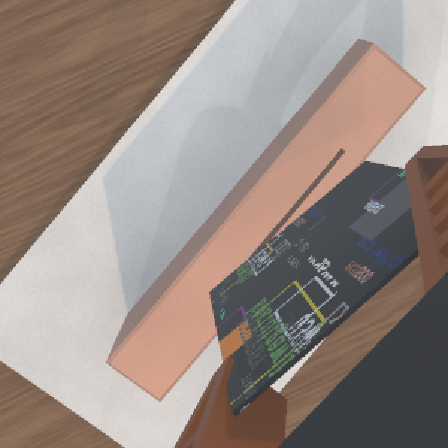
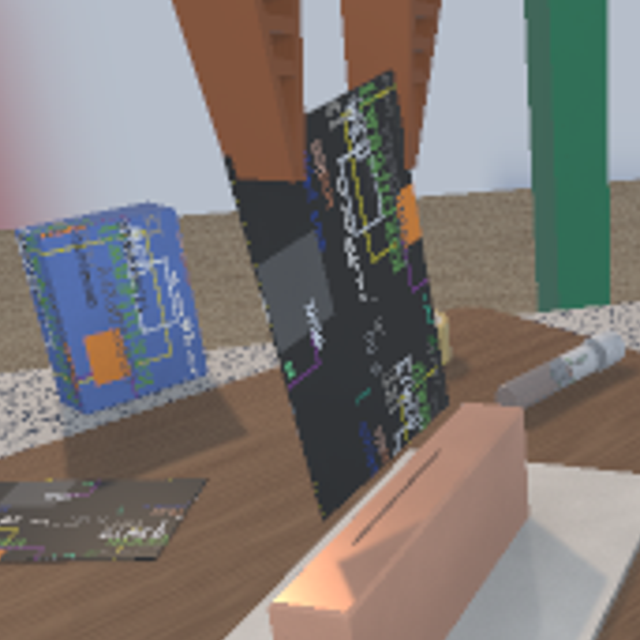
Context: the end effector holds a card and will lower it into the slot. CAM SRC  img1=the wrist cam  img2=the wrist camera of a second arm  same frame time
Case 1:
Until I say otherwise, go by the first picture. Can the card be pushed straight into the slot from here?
Not yet. Tilt the card's tail end 7° to the left and 7° further from the camera, pivoting on its tip. Turn it 12° anticlockwise, as seen from its tail end. Shift the card 0.0023 m to the left and 0.0022 m further from the camera. Then slide it straight in.
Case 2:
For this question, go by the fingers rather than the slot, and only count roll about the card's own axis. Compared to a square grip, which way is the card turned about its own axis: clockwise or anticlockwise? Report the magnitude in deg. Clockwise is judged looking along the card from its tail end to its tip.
12° clockwise
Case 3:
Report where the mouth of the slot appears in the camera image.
[281, 223]
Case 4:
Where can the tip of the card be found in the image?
[289, 226]
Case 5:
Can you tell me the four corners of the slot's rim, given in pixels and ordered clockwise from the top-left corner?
[339, 150], [343, 153], [223, 296], [219, 292]
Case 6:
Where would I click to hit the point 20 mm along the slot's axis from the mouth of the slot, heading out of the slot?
[282, 244]
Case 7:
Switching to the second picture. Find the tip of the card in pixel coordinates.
[390, 459]
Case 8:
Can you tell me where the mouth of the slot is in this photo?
[399, 493]
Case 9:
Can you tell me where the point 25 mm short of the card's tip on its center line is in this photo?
[371, 372]
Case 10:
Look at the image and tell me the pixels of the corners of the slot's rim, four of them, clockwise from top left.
[436, 451], [441, 451], [357, 543], [351, 542]
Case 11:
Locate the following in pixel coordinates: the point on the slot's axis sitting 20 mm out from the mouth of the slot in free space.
[391, 421]
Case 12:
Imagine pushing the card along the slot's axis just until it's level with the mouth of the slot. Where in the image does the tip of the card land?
[394, 499]
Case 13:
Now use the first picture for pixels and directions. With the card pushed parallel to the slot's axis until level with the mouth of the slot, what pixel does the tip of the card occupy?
[288, 215]
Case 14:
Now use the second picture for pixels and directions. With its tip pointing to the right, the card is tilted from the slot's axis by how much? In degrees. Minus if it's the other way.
4
